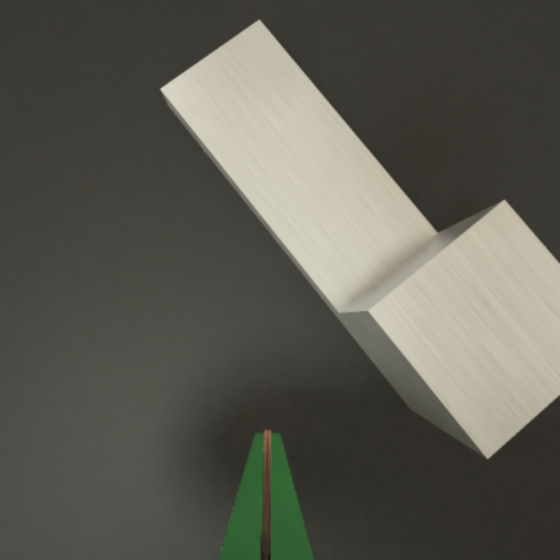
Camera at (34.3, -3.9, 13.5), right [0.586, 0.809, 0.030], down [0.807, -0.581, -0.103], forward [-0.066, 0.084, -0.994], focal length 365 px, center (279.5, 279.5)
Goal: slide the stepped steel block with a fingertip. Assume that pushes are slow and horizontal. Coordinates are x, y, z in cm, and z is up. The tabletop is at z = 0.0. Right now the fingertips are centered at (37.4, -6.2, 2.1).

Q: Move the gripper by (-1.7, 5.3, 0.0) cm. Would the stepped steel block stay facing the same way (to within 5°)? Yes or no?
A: Yes
